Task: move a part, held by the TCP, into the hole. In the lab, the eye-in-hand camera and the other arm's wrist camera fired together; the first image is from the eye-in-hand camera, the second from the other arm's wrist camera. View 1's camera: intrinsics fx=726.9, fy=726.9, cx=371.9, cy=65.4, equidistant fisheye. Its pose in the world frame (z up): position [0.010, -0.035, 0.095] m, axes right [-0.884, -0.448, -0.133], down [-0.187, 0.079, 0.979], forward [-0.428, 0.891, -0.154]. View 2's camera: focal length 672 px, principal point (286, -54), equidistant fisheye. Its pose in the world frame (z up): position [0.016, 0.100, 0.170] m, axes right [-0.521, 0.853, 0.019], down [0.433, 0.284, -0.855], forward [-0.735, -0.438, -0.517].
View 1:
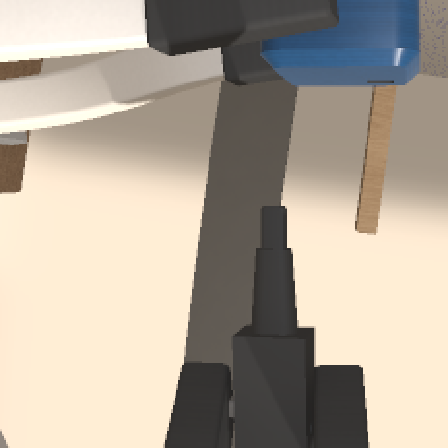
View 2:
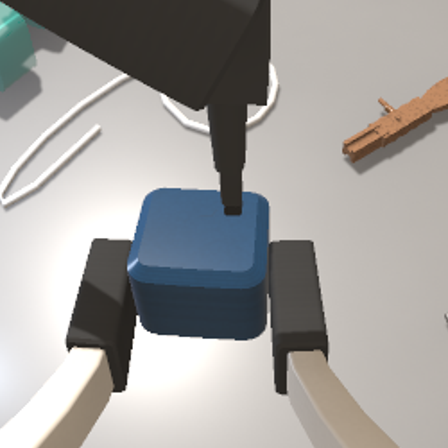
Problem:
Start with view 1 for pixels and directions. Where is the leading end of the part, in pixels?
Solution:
(274, 205)

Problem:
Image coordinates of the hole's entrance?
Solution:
(380, 82)

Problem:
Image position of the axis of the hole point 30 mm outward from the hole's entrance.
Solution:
(380, 287)

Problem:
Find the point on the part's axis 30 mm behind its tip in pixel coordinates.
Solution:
(275, 400)

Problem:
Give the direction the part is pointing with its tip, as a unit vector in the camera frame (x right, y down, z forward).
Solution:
[0.00, -0.99, 0.17]

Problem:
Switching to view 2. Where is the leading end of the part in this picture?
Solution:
(232, 197)

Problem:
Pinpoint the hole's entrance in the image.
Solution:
(233, 207)

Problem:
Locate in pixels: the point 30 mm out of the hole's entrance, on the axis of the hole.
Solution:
(226, 53)

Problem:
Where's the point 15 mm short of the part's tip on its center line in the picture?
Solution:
(227, 104)

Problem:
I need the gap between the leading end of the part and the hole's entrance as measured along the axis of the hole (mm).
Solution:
18.2 mm

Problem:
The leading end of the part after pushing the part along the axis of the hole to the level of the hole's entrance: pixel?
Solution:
(237, 284)

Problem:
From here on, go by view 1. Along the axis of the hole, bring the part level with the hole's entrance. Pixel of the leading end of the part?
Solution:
(275, 84)

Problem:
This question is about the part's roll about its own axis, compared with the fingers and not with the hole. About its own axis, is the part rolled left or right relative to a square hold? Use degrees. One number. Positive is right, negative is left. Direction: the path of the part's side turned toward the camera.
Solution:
-7

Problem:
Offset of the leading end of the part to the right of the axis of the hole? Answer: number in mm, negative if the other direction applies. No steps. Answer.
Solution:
-15.6

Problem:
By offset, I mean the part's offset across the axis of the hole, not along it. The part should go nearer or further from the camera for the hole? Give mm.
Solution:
Nearer, 3.7 mm.

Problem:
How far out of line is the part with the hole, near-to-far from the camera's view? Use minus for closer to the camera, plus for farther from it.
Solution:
+3.7 mm

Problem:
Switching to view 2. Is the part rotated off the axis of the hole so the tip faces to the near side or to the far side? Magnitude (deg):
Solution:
0 deg
